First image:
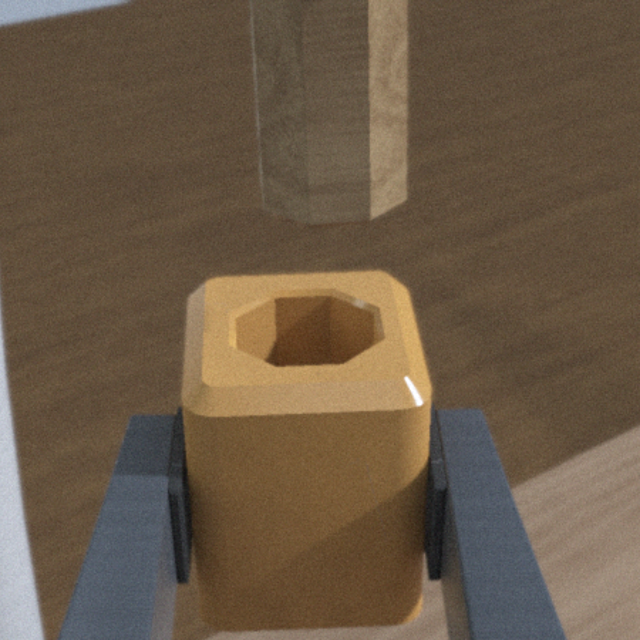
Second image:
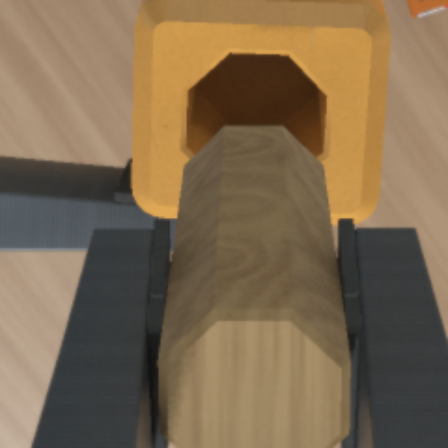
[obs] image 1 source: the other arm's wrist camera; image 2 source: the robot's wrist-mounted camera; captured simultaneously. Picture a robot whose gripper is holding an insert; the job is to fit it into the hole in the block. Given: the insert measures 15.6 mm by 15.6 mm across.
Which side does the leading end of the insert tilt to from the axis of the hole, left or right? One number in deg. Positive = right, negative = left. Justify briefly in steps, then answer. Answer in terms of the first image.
Leading end at (332, 199)
20 mm back along its center line: (327, 19)
If it were straight, that would be at (331, 20)
The difference has a component of 4.2 px left
At about 9.73 px/mm, that's 4.2 / 9.73 = 0.4 mm
Its back end leans asin(0.4 / 20) = 1° that way, so its leading end points right
Answer: +1

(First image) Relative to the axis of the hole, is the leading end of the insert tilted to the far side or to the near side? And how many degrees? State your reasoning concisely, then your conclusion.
If it were straight, the insert would be seen about 66° from end-on
It's seen about 66° from end-on
Its back end leans 66 - 66 = 0°
Answer: 0°

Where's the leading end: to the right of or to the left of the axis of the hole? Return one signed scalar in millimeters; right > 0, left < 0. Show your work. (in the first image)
Leading end at (332, 199), hole at (305, 325)
Gap along the axis ≈ 16.0 mm
Pushed straight in, it lands at (333, 324)
Its miss has a component of 27.6 px right
Scale that way ≈ 8.47 px/mm
Offset = 27.6 / 8.47 = 3.3 mm
Answer: +3.3
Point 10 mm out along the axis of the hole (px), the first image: (304, 249)
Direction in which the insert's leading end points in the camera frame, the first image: [0.06, 0.84, 0.54]
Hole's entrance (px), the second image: (256, 123)
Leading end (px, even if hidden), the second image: (253, 191)
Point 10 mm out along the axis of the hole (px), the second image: (255, 147)
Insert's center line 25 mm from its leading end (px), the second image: (253, 267)
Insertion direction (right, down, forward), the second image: [0.06, -0.36, 0.93]
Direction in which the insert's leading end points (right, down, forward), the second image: [0.04, -0.34, 0.94]
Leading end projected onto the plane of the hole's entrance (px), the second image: (255, 148)

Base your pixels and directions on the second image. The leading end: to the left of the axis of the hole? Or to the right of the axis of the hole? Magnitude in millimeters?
0.0 mm
